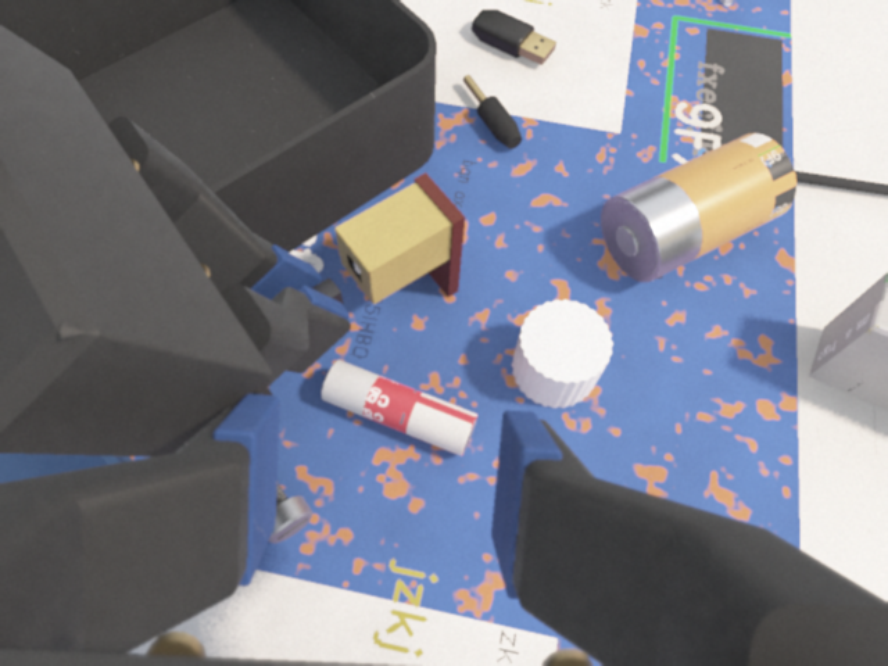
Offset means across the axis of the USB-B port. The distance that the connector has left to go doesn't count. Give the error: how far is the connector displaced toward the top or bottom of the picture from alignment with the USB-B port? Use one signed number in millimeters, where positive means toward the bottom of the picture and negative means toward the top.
+3.2 mm

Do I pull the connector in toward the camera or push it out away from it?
Pull it in toward the camera, 4.8 mm.

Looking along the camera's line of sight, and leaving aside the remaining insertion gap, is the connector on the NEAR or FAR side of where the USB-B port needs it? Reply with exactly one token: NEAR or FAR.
FAR
